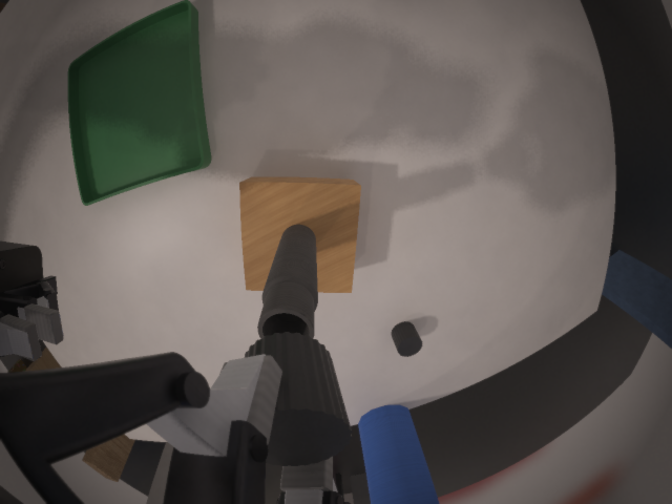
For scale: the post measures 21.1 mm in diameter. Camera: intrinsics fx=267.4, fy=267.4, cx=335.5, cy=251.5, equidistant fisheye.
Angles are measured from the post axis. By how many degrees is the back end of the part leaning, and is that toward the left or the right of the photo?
5.4°, toward the right.

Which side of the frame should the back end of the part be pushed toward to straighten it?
Left

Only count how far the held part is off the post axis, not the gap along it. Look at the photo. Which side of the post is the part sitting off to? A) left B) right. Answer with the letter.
B

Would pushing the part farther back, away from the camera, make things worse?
No

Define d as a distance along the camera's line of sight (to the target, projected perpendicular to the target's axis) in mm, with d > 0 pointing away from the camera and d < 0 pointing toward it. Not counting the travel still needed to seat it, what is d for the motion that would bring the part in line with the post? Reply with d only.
3.1

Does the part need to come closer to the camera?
No.

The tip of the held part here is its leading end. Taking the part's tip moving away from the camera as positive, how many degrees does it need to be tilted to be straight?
-3.5°
